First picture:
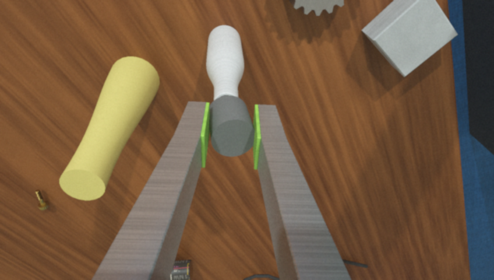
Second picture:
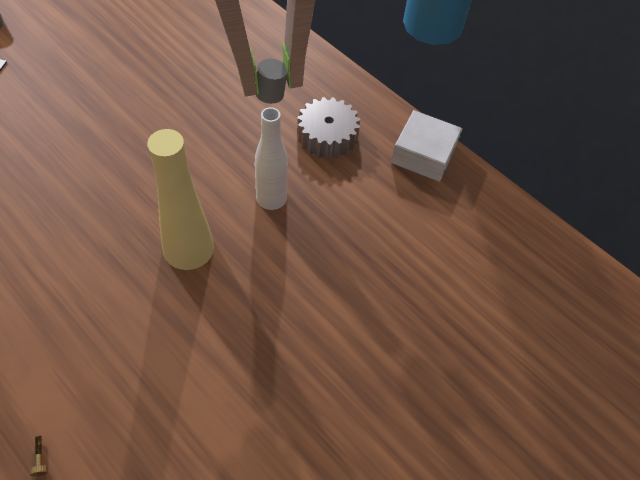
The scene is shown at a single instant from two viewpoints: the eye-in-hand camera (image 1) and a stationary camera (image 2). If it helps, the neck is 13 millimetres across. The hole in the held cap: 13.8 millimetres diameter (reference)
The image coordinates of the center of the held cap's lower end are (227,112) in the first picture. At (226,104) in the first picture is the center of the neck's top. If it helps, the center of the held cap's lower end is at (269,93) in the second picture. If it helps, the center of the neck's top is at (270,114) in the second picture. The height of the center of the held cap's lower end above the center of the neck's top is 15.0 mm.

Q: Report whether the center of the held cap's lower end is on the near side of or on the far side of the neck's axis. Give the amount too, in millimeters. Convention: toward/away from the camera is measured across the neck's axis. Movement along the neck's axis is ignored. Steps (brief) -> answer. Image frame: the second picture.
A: The second picture: leading end at (269,93), neck at (270,114)
The first picture: leading end at (227,112), neck at (226,104)
Let g be the gap along the axis, d the offset away from the second picture's camera, and s the offset to the right in the second picture
s ≈ -0.6 mm
In the second picture it looks 13.1 mm out along the axis: 0.68 g + 0.73 d = 13.1
In the first picture it looks 4.0 mm out along the axis: 0.5 g - 0.84 d + 0.21 s = 4.0
Solving: g = 15.0 mm, d = 4.0 mm
So: Far side, 4.0 mm
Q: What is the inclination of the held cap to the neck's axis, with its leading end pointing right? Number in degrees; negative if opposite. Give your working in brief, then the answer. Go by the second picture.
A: Leading end at (269,93)
20 mm back along its center line: (272,69)
If it were straight, that would be at (269,70)
The difference has a component of 3.3 px right
At about 1.61 px/mm, that's 3.3 / 1.61 = 2.0 mm
Its back end leans asin(2.0 / 20) = 6° that way, so its leading end points left
So: -6
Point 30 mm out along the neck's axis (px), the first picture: (227,138)
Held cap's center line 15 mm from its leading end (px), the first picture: (231,130)
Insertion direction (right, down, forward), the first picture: [-0.07, -0.59, 0.80]
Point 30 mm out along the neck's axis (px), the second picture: (270,80)
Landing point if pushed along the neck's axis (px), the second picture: (269,109)
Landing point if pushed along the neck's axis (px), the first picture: (226,97)
